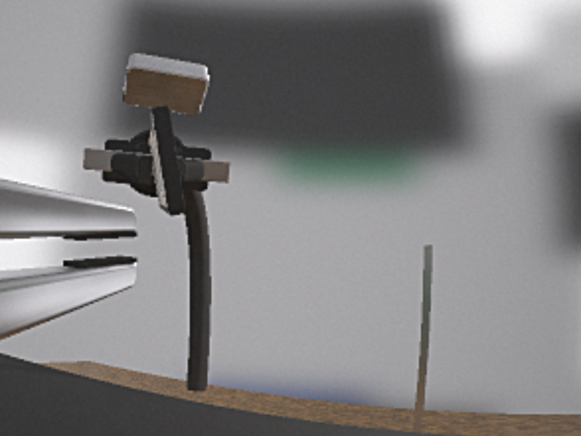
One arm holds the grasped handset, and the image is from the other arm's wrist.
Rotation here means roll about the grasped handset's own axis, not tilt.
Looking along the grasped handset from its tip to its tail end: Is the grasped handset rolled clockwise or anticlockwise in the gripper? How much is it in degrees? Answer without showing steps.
15 degrees anticlockwise
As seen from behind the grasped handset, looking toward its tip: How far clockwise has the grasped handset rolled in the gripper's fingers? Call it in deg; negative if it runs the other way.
15
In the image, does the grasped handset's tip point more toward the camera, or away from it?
toward
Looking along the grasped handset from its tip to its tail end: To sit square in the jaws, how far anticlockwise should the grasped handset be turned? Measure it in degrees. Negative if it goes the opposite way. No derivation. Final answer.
-15
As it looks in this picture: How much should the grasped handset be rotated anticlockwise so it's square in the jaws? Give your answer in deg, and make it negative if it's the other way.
-15
